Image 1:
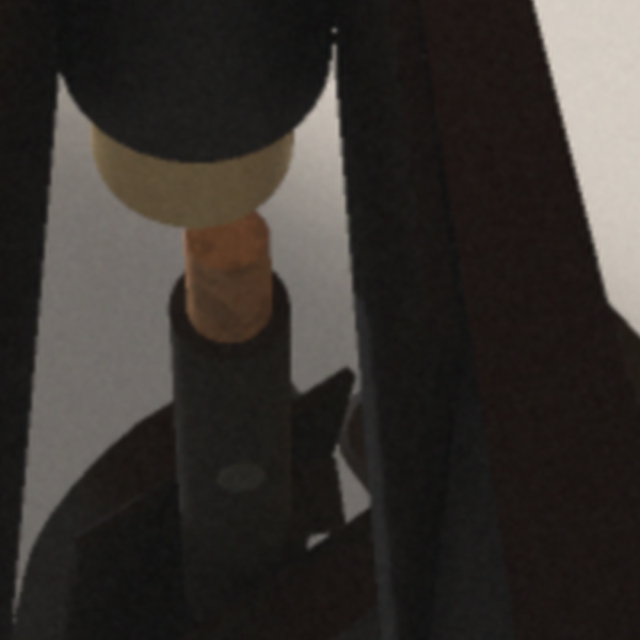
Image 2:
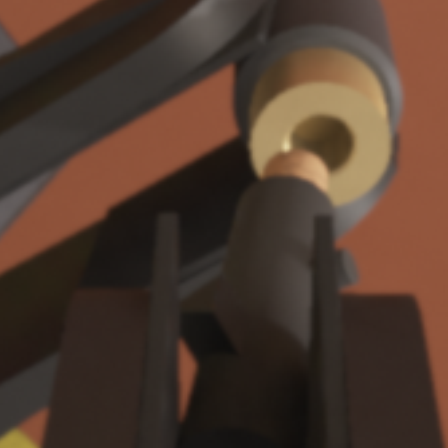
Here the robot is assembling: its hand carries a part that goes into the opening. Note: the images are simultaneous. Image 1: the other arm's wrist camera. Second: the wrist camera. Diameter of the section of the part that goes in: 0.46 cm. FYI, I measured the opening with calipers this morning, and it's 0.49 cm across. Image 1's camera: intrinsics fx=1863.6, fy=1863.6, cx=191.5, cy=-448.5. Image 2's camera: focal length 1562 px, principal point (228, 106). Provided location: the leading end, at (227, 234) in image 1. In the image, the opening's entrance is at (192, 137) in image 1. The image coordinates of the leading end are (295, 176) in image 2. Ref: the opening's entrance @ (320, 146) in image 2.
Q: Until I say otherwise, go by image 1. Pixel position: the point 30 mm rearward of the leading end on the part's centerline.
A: (237, 559)
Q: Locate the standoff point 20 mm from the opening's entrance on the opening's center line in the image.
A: (187, 344)
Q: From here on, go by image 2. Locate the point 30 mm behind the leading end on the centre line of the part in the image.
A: (241, 445)
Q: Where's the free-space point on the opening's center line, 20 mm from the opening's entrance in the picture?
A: (333, 285)
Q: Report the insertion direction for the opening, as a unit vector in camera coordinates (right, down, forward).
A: [0.02, -0.41, 0.91]
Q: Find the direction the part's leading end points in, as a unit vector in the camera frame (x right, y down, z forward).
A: [0.13, -0.43, 0.89]
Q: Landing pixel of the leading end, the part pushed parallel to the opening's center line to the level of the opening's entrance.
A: (292, 135)
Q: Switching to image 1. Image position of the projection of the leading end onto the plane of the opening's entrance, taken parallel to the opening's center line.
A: (230, 158)
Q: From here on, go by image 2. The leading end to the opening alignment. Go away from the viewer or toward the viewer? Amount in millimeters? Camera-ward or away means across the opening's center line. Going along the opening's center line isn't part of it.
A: Away, 1.1 mm
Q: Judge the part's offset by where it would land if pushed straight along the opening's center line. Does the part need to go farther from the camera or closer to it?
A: Farther from the camera, by 1.1 mm.
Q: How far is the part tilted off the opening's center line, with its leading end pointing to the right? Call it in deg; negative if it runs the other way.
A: 7
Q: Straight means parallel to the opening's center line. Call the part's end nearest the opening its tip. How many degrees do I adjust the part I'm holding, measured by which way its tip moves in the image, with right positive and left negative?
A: -7°
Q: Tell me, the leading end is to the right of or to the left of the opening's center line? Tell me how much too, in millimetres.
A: Left, 2.0 mm
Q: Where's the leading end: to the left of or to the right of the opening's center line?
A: Left
